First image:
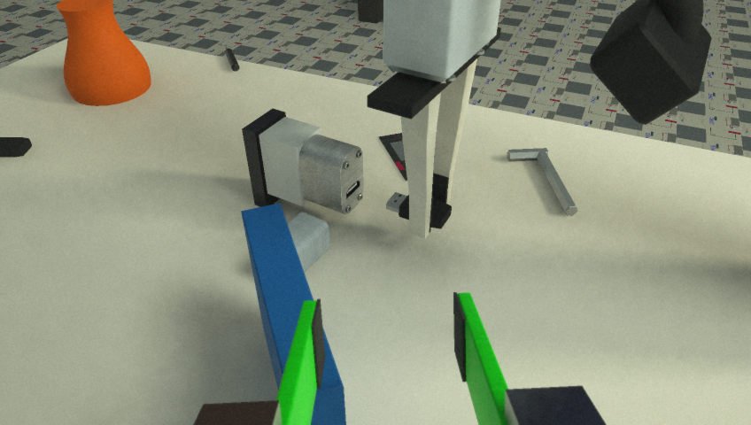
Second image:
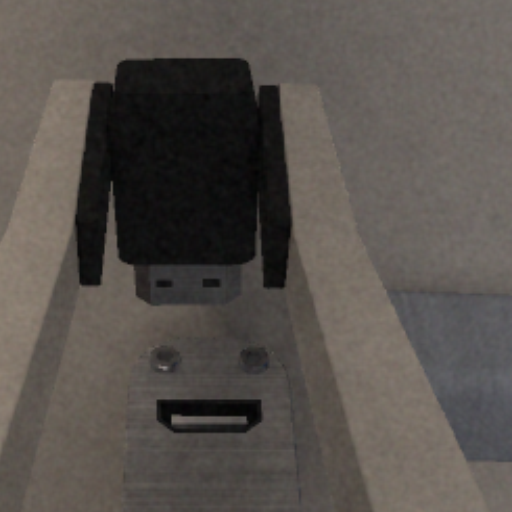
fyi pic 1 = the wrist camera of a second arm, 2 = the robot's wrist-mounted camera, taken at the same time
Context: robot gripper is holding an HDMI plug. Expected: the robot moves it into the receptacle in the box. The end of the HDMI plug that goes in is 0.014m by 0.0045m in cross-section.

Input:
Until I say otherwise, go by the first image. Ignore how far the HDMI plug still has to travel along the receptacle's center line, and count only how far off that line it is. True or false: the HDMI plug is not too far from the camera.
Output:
False

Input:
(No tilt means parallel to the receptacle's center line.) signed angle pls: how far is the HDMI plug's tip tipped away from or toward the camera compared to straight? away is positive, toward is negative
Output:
-2.1°

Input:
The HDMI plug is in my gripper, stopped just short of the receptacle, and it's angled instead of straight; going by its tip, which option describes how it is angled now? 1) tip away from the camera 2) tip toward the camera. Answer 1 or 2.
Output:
2

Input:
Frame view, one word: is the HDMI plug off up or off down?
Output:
up

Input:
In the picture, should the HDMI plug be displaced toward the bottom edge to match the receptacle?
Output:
Yes
